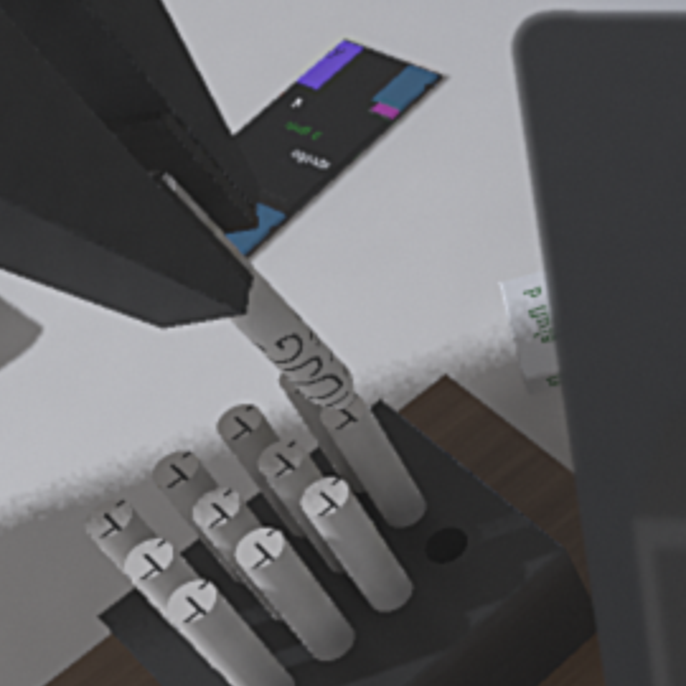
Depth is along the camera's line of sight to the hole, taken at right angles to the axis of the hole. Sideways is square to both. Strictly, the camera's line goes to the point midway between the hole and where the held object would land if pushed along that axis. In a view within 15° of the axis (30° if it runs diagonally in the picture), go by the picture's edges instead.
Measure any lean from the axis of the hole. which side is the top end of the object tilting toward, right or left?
left
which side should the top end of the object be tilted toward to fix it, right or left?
right
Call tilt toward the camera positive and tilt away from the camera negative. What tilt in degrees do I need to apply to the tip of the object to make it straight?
+7°
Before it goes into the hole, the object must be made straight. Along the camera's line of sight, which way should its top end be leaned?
Away from the camera
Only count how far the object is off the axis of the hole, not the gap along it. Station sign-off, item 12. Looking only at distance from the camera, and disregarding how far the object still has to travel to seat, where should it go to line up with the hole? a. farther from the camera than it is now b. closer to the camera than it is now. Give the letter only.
b
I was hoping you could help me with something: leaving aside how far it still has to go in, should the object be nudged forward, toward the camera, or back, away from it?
forward
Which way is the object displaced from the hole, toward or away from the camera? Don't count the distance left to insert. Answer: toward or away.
away
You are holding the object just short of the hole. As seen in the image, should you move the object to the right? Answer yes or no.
Yes
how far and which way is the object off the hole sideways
1.9 mm left
